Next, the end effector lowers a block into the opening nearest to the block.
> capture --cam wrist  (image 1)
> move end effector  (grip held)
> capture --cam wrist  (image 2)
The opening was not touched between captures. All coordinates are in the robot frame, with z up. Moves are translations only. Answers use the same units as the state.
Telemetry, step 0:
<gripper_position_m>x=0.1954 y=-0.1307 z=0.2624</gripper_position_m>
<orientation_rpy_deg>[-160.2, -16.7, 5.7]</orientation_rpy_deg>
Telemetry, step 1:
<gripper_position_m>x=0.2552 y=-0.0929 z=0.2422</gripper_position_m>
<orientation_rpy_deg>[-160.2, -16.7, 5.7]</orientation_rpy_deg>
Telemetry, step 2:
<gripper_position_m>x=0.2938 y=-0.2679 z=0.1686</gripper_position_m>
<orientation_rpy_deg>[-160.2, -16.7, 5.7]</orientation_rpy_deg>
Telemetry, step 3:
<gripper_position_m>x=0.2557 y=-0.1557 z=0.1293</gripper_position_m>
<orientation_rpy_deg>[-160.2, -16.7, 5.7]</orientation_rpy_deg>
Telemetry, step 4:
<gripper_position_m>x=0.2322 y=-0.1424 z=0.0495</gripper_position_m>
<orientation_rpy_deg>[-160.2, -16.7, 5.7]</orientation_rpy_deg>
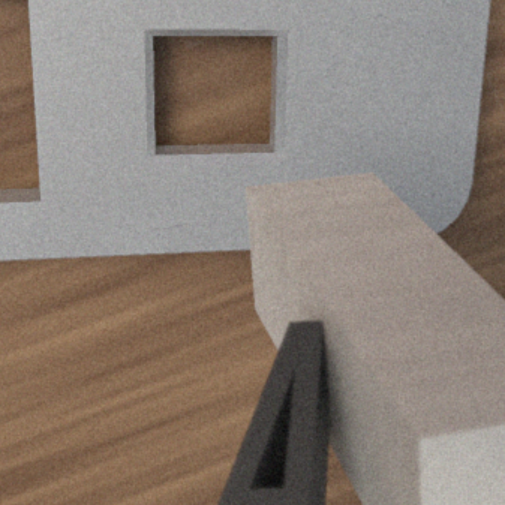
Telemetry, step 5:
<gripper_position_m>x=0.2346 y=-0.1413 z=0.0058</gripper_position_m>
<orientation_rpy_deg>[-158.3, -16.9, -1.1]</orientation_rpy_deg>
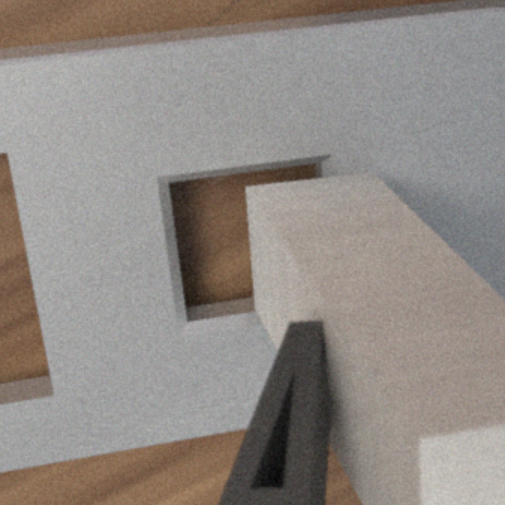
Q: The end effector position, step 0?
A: x=0.1954 y=-0.1307 z=0.2624
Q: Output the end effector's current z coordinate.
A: 0.0058 m
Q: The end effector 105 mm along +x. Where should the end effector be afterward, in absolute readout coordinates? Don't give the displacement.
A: x=0.3396 y=-0.1413 z=0.0058
